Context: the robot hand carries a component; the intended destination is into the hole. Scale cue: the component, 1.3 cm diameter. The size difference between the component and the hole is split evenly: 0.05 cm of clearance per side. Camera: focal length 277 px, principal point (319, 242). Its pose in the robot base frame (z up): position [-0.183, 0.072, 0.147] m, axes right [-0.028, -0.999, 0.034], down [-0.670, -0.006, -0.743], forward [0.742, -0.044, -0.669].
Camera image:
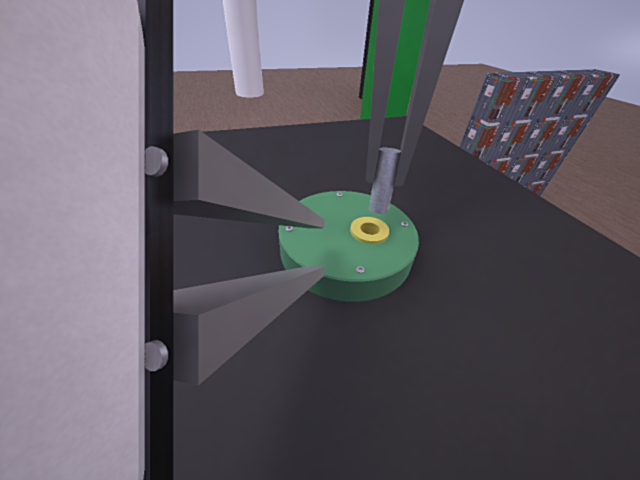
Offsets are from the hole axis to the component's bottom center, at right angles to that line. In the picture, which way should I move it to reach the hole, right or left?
left
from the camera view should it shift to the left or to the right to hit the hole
to the left
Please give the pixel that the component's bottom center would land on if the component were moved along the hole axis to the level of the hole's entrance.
(374, 229)
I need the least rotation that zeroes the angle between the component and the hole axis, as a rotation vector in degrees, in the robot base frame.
[-2, -11, 0]
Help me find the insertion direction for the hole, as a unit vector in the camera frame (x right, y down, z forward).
[-0.03, 0.74, 0.67]
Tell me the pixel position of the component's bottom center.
(378, 210)
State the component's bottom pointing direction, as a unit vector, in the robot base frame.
[-0.19, 0.04, -0.98]
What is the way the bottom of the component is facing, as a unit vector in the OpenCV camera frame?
[-0.07, 0.86, 0.51]
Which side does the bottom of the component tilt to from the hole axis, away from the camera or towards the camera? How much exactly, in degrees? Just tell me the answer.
11° towards
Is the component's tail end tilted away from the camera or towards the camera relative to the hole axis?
away
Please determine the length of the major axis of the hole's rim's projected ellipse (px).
20
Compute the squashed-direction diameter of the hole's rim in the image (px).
12
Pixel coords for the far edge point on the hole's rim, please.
(371, 222)
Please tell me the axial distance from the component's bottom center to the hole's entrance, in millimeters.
16
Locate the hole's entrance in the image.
(369, 228)
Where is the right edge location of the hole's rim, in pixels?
(379, 230)
